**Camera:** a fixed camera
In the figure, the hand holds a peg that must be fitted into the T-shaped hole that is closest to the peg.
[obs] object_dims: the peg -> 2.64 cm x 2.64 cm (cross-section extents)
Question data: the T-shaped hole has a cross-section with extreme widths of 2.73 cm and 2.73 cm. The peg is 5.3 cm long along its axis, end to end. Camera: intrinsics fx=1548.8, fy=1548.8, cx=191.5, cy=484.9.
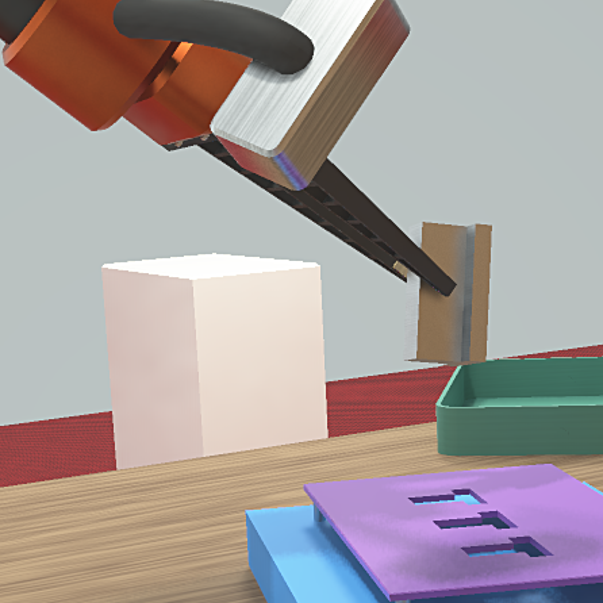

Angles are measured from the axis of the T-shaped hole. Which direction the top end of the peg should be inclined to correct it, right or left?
It should be inclined to the left.

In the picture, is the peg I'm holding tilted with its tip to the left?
Yes

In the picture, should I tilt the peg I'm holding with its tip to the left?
No

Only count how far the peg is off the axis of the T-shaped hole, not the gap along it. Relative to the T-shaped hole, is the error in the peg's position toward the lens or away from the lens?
Away from the lens

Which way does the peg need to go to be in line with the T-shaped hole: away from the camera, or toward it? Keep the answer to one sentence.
It needs to go toward the camera.

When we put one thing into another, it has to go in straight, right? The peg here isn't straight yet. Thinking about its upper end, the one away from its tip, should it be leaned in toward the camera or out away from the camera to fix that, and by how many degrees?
In toward the camera, 13.9 degrees.
